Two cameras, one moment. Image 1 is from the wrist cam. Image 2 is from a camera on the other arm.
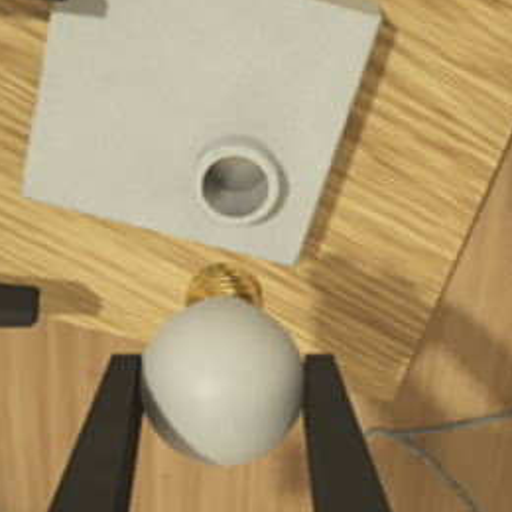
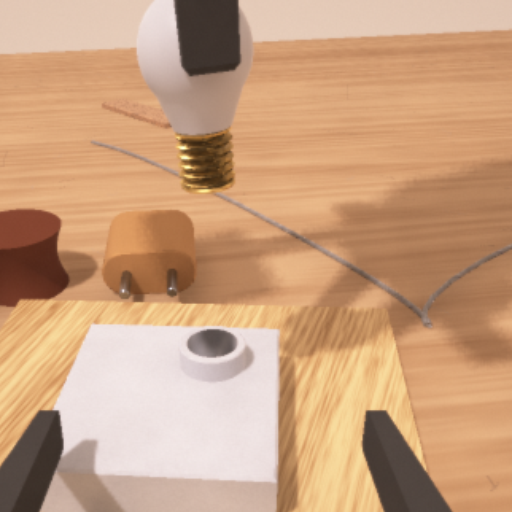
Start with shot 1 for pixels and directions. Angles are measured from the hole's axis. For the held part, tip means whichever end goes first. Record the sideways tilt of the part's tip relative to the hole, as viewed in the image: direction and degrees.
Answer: Left, 2°
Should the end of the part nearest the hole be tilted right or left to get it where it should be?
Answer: right
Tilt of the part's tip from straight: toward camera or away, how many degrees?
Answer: Away, 4°
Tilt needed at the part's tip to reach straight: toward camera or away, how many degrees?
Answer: Toward, 4°
